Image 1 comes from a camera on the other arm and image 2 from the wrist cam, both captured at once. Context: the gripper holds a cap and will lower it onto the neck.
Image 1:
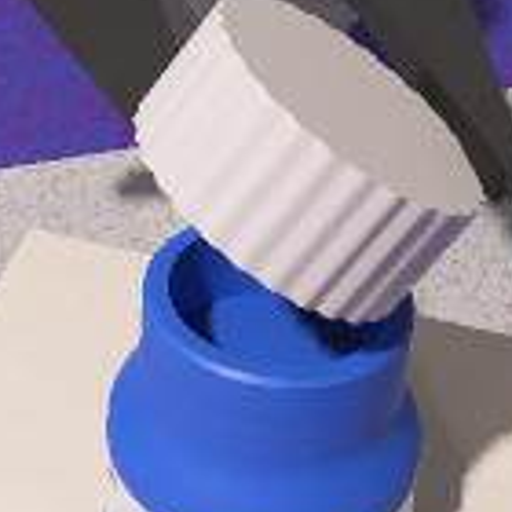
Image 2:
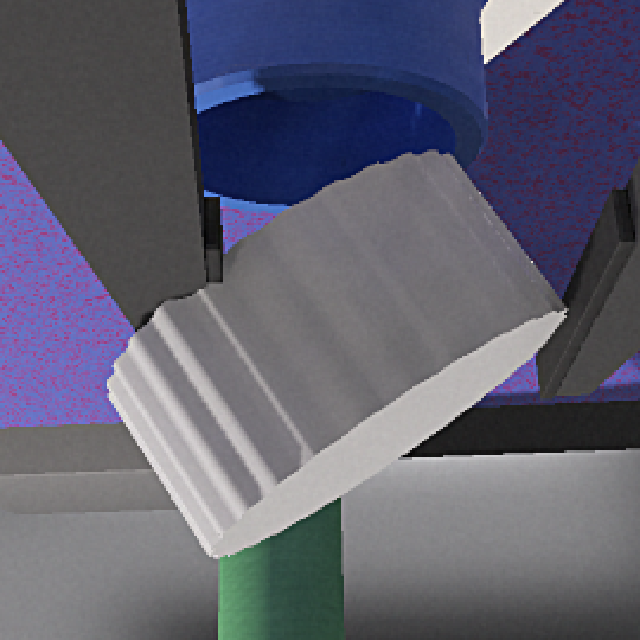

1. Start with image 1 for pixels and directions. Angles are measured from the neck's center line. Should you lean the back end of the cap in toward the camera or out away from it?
toward

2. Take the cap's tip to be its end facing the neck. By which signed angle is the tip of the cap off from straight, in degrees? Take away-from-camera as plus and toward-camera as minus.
-9.9°

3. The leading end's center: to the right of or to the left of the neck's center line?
left

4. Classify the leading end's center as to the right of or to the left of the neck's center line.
left

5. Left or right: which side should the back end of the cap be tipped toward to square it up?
Left

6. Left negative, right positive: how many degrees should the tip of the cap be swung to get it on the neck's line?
30.5°
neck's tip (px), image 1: (278, 289)
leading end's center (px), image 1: (266, 203)
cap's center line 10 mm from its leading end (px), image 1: (313, 147)
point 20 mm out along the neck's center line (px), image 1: (293, 166)
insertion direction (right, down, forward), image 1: [-0.05, 0.86, 0.50]
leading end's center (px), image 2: (285, 286)
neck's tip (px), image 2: (310, 153)
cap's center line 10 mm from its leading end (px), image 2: (341, 367)
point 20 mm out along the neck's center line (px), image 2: (316, 340)
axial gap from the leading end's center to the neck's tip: 14 mm
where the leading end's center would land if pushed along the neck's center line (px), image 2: (282, 153)
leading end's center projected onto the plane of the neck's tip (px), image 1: (257, 290)
